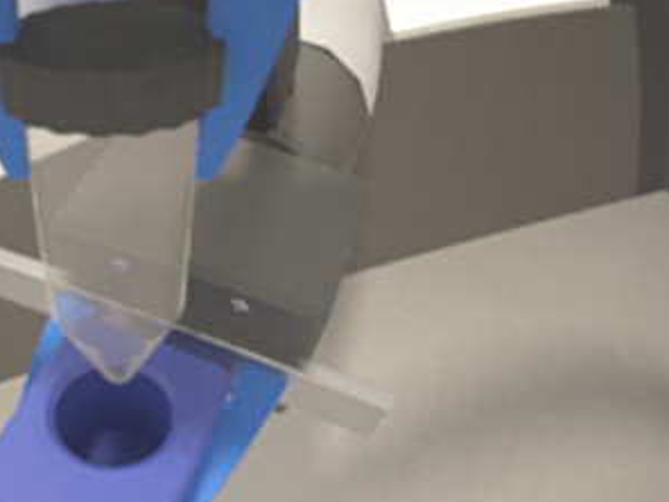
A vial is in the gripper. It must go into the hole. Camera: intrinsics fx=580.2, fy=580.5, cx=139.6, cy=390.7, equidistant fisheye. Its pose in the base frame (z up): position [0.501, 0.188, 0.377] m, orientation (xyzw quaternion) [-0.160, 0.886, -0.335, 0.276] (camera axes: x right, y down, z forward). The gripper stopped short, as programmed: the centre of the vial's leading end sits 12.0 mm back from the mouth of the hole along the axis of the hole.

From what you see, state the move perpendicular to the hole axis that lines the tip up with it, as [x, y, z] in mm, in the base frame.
[-0.3, 3.2, -0.2]
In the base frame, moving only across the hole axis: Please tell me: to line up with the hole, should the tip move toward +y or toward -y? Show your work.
Move to the right ≈ -1.2 mm, along [-0.77, -0.48, -0.41]
Move away from the viewer ≈ -3.0 mm, along [0.43, -0.87, 0.23]
y: -1.2 × -0.48 + -3.0 × -0.87 = 3.2 mm
So: +y
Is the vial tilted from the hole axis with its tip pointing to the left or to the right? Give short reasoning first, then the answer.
Tip at (118, 371)
50 mm back along its center line: (113, 185)
If it were straight, that would be at (122, 192)
The difference has a component of 9.1 px to the left
At about 6.12 px/mm, that's 9.1 / 6.12 = 1.5 mm
Its rear end leans asin(1.5 / 50) = 2° that way, so its tip points to the right
So: Right
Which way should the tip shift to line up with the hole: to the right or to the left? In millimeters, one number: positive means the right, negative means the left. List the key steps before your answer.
Tip at (118, 371), hole at (113, 410)
Gap along the axis ≈ 12.0 mm
Pushed straight in, it lands at (118, 399)
Its miss has a component of 4.9 px to the right
Scale that way ≈ 4.11 px/mm
Offset = 4.9 / 4.11 = 1.2 mm
So: -1.2
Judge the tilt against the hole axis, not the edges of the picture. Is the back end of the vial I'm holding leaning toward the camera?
No.
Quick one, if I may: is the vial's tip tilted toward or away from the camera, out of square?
Toward
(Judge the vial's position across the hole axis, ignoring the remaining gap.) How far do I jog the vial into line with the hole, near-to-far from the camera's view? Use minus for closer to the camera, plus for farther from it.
-3.0 mm
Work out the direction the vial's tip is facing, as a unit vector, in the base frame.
[0.43, 0.02, -0.90]
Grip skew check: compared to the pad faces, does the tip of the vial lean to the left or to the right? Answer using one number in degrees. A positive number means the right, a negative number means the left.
2
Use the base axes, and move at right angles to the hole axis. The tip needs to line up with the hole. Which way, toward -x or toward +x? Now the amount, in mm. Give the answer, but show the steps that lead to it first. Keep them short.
Move to the right ≈ -1.2 mm, along [-0.77, -0.48, -0.41]
Move away from the viewer ≈ -3.0 mm, along [0.43, -0.87, 0.23]
x: -1.2 × -0.77 + -3.0 × 0.43 = -0.4 mm
So: 0.4 mm -x
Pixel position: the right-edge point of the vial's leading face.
(133, 371)
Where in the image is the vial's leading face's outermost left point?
(104, 371)
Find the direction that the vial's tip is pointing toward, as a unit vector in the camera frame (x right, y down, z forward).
[-0.01, 0.59, 0.81]
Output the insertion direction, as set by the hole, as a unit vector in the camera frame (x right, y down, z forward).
[-0.04, 0.56, 0.83]
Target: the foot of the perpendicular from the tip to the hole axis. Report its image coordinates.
(113, 382)
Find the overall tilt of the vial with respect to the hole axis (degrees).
3
